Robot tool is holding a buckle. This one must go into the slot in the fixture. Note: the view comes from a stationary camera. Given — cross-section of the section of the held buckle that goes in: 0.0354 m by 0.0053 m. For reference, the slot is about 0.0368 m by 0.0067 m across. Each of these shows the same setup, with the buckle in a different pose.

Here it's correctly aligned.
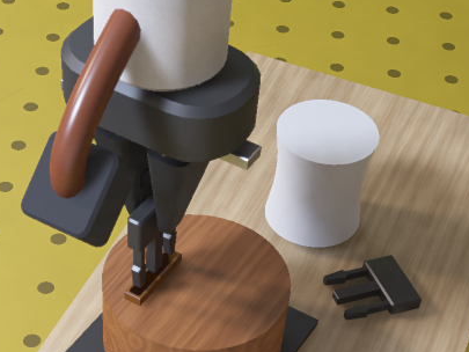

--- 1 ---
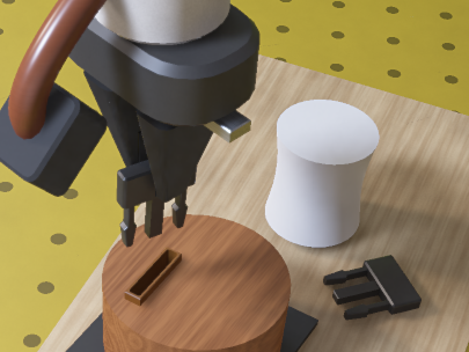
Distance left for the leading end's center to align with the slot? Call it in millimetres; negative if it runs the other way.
-1.0

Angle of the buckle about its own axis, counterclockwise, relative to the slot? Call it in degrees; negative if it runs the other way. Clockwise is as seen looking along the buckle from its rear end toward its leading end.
-27

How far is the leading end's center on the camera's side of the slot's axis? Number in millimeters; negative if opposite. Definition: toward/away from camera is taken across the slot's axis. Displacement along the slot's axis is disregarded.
2.1

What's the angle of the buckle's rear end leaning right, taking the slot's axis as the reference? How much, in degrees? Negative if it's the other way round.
2

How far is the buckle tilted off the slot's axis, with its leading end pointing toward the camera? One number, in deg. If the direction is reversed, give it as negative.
-3
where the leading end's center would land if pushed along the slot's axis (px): (151, 275)
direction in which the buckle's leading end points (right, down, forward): [-0.09, 0.57, 0.81]

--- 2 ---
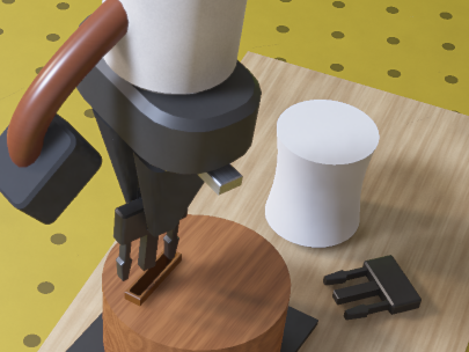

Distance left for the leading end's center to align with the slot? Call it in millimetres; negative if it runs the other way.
-3.8

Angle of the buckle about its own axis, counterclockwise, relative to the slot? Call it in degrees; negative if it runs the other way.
-22

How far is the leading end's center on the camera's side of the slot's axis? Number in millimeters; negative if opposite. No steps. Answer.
6.9

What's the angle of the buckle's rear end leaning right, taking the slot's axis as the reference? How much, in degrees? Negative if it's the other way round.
3

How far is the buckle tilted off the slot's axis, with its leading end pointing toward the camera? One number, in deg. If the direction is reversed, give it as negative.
-2
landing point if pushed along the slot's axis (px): (145, 281)
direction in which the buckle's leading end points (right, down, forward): [-0.11, 0.58, 0.81]

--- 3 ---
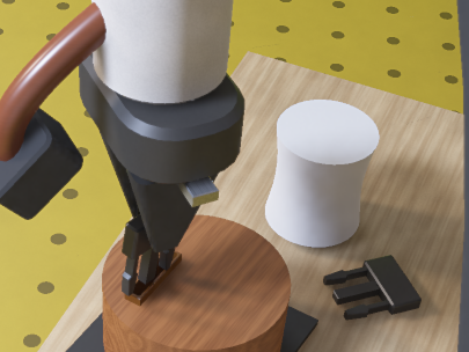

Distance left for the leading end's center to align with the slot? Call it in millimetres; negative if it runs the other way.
-3.8

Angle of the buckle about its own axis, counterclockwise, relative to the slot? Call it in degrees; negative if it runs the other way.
-9

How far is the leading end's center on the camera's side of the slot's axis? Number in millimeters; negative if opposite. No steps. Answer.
6.7

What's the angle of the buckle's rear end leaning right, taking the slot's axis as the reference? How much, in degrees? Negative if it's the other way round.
6

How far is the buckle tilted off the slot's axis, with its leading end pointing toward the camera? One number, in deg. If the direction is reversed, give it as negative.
1
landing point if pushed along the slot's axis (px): (145, 281)
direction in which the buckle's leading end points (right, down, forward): [-0.16, 0.62, 0.76]

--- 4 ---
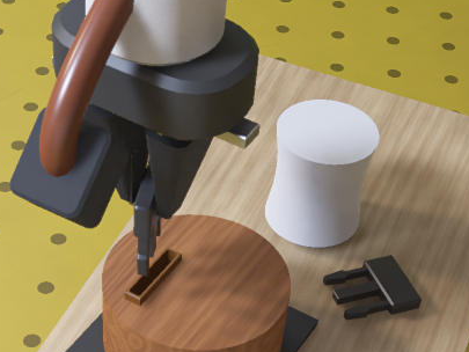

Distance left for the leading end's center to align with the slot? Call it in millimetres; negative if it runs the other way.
-2.6

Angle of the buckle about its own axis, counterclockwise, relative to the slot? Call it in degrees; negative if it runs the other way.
21

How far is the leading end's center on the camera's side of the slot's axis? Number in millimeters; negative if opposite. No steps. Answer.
5.9

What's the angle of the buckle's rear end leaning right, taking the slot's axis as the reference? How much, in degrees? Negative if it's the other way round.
0

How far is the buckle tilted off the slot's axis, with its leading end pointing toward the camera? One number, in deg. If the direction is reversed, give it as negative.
0
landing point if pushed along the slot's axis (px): (148, 280)
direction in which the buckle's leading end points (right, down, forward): [-0.05, 0.61, 0.79]

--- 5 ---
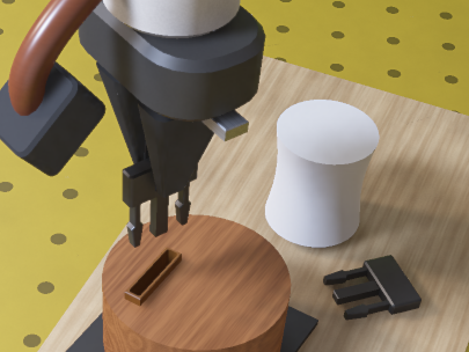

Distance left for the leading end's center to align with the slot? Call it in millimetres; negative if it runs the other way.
1.7

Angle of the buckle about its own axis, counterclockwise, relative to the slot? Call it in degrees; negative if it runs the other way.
-22

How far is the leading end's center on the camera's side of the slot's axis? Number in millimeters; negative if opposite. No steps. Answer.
-1.4

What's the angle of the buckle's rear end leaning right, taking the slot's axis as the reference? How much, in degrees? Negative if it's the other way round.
0

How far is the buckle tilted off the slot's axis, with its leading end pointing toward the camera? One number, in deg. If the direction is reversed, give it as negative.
0
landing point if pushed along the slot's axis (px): (157, 270)
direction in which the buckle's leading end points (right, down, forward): [-0.05, 0.61, 0.79]

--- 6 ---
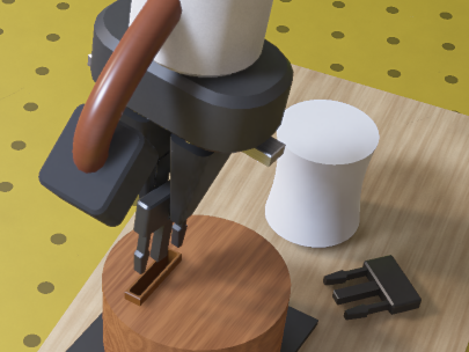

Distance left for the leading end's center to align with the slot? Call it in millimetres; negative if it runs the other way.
1.9

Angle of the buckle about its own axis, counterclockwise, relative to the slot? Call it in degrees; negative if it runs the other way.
-9

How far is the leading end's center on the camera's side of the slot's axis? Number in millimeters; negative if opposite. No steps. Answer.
1.4

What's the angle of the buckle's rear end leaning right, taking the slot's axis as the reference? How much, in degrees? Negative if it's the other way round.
6

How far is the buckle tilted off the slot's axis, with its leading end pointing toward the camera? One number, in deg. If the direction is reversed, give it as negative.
0
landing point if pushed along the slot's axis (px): (157, 274)
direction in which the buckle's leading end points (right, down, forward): [-0.15, 0.61, 0.78]

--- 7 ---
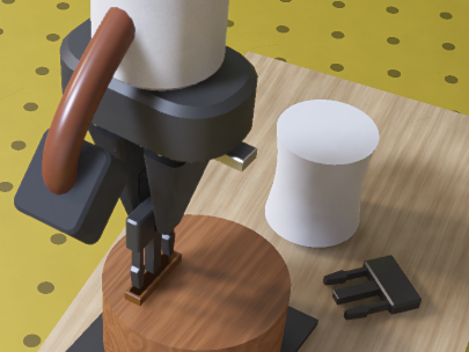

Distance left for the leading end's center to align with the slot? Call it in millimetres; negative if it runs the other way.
-0.6

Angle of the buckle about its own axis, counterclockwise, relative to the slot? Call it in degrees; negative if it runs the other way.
0

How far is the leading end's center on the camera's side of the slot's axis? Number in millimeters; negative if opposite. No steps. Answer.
0.0

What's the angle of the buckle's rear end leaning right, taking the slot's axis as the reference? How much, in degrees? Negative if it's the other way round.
0

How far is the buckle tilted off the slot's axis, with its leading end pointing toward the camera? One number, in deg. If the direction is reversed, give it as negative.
0
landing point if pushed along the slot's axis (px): (152, 272)
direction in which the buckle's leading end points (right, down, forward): [-0.05, 0.62, 0.78]
